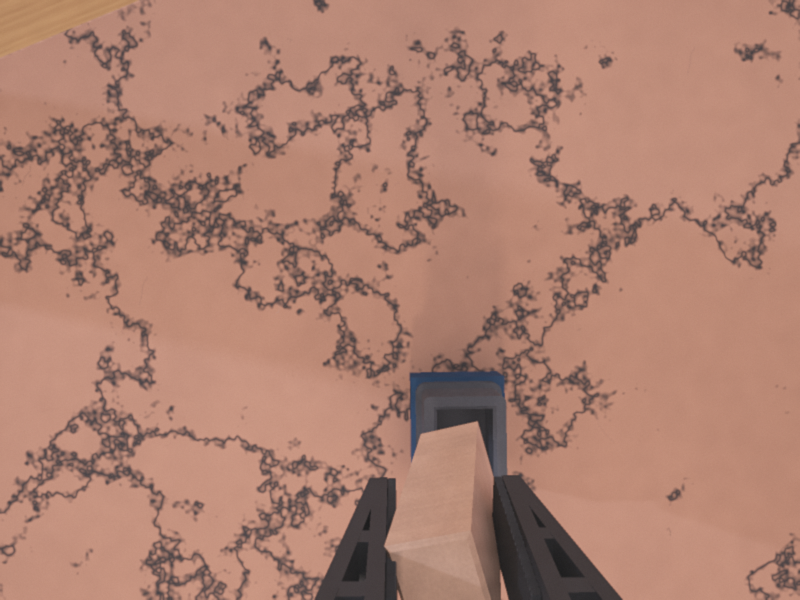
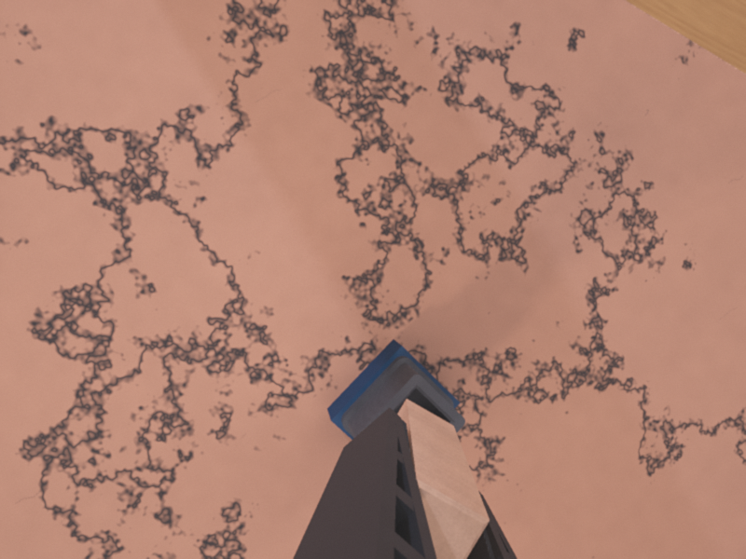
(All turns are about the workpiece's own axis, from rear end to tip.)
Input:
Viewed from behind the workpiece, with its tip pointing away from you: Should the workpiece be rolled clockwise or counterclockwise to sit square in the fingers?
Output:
clockwise
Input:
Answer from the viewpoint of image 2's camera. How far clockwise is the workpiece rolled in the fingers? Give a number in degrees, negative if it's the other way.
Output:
-16
